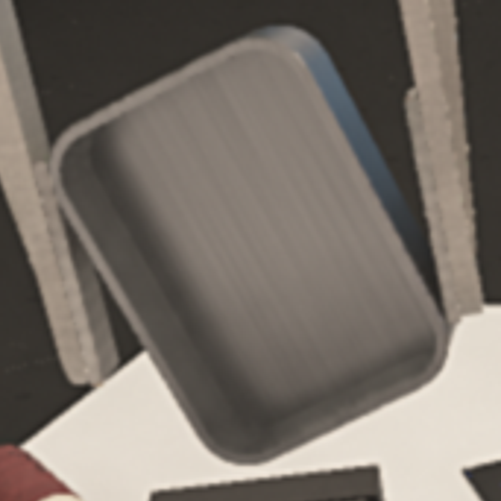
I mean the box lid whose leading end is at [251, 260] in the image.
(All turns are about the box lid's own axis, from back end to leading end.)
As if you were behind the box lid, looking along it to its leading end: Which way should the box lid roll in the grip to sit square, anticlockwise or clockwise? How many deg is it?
Anticlockwise, 17 degrees
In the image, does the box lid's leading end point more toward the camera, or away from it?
Toward
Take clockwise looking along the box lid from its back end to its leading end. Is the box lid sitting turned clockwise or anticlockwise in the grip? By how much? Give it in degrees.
Clockwise, 17 degrees
